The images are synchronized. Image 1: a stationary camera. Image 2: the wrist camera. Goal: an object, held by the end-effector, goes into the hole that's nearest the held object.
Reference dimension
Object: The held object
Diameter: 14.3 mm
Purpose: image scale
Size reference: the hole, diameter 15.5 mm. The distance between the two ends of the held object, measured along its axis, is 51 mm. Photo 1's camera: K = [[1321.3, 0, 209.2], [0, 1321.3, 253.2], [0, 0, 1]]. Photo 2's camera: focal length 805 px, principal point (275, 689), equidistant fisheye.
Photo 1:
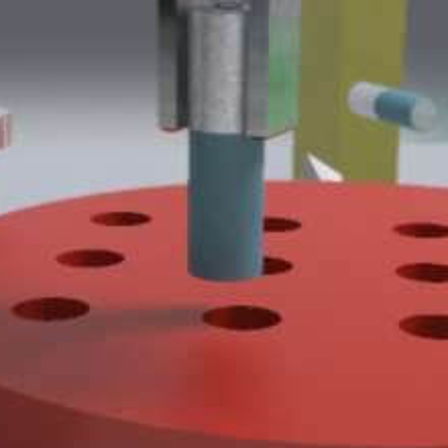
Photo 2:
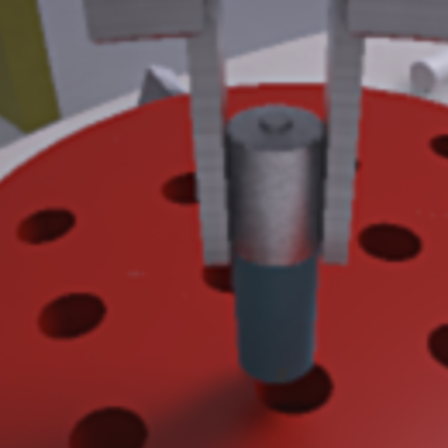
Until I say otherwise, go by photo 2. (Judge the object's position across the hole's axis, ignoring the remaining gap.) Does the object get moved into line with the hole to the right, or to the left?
right
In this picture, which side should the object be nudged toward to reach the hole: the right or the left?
It should be nudged toward the right.
